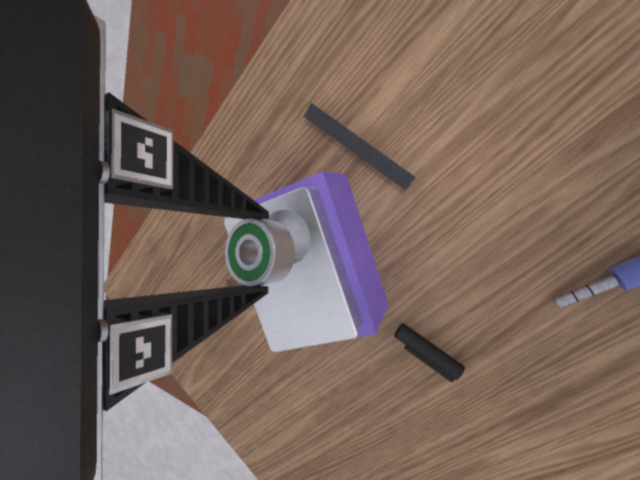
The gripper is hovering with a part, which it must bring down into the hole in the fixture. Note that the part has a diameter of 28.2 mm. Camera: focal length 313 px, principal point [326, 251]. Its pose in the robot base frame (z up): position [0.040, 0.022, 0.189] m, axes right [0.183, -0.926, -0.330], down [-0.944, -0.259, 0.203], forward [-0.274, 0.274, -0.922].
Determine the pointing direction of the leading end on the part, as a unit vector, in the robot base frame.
[-0.15, -0.25, -0.96]
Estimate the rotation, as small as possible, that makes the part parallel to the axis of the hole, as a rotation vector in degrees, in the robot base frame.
[14, -8, 0]
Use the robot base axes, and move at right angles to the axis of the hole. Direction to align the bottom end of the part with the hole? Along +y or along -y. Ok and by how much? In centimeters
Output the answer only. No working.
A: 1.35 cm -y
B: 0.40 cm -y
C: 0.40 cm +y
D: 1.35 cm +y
C
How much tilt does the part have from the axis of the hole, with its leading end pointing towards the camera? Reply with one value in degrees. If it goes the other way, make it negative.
+7
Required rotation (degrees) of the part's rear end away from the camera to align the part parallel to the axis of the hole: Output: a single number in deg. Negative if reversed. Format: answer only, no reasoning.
-7
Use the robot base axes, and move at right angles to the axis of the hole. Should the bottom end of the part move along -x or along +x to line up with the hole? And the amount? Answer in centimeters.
0.20 cm +x
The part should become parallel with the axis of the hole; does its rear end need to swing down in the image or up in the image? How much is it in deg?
15° down
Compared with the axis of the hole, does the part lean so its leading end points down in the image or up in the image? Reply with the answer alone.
down
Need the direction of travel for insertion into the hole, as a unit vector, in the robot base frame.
[0.00, 0.00, -1.00]
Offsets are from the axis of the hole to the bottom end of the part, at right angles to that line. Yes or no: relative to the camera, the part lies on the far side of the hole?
No
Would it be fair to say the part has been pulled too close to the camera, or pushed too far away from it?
pulled
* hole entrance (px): [284, 237]
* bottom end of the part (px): [269, 252]
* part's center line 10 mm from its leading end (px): [253, 252]
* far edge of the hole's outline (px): [262, 246]
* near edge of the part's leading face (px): [293, 242]
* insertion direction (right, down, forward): [0.33, -0.20, 0.92]
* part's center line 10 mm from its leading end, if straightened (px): [257, 257]
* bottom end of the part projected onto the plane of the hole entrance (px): [291, 243]
